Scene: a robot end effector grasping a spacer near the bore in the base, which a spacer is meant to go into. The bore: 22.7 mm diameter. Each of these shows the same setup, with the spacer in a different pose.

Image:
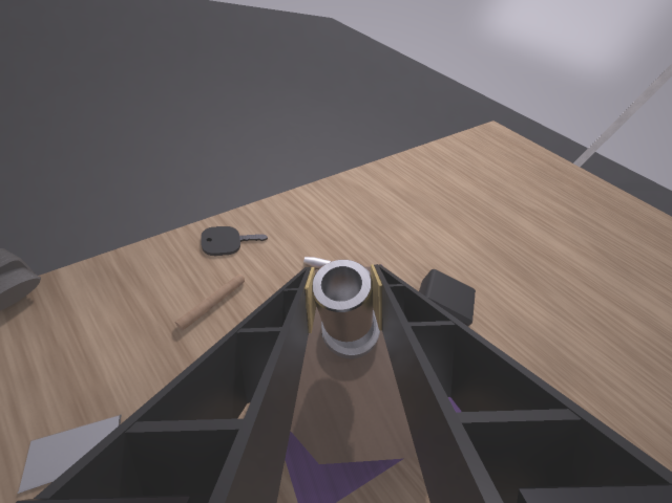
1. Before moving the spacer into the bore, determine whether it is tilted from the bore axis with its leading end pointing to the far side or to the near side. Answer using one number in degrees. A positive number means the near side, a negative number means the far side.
+3

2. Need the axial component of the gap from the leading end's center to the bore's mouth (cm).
1.50 cm

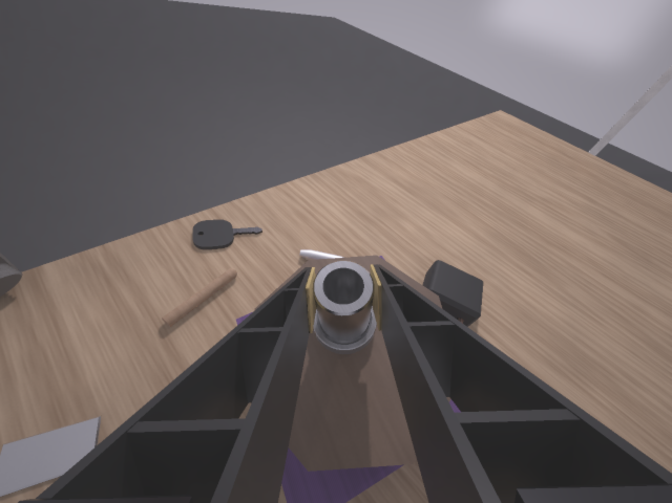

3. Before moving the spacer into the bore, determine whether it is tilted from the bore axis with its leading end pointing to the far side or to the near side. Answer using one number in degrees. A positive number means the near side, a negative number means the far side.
0

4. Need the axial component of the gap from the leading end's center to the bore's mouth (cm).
0.17 cm

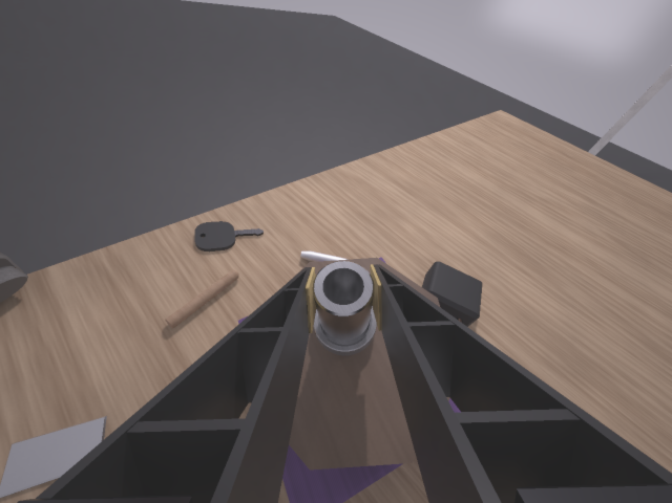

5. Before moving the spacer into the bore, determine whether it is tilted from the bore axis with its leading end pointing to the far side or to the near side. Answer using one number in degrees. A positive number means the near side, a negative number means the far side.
0

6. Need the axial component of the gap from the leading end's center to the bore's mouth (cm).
0.44 cm

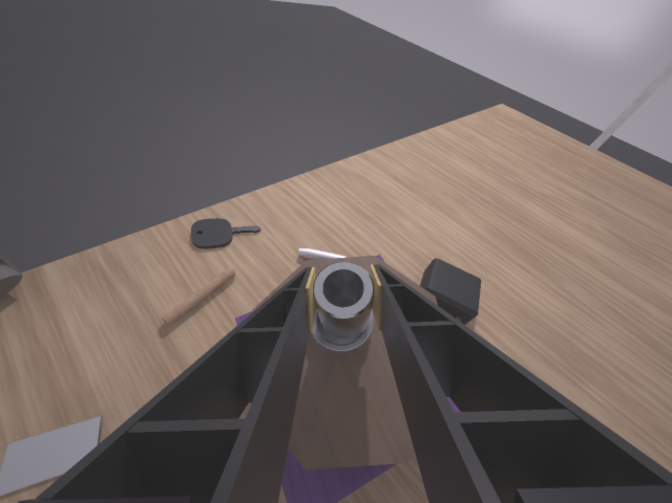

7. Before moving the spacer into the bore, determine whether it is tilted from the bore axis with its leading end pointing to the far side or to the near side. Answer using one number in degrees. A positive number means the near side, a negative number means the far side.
-2

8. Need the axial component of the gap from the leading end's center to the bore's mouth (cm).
0.27 cm

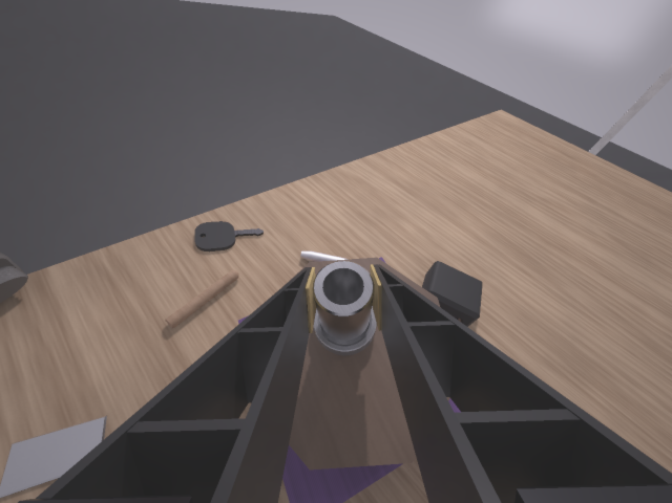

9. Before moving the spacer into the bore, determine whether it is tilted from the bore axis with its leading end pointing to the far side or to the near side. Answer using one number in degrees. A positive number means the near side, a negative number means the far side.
0

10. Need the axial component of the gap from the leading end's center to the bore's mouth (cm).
0.43 cm

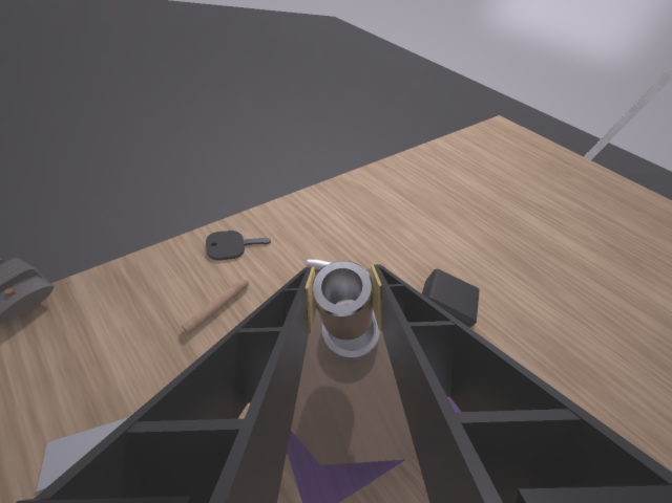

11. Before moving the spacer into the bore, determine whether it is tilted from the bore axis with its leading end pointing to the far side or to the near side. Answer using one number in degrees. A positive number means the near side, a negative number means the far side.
0

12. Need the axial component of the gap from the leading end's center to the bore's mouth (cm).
1.69 cm

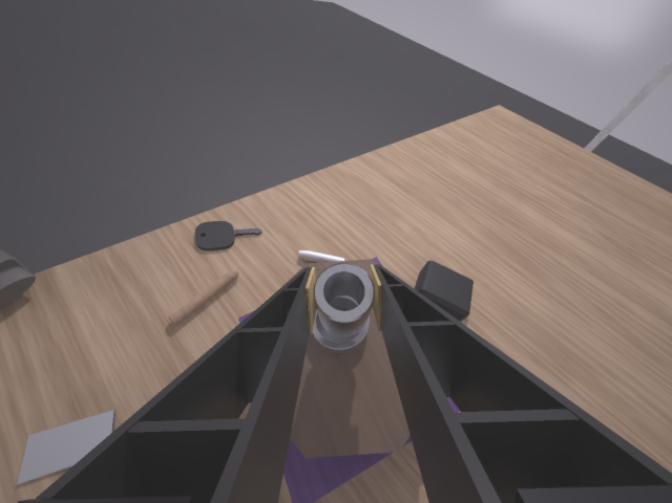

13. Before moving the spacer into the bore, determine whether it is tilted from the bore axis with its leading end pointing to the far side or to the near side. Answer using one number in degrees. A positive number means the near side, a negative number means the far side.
-6

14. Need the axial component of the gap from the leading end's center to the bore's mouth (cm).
1.08 cm

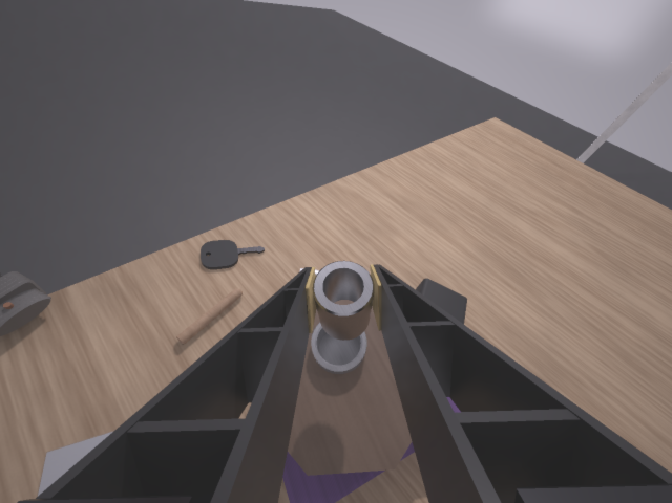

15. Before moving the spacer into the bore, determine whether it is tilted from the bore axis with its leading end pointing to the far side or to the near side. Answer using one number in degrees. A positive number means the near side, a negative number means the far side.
+1

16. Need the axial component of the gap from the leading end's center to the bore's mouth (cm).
2.64 cm
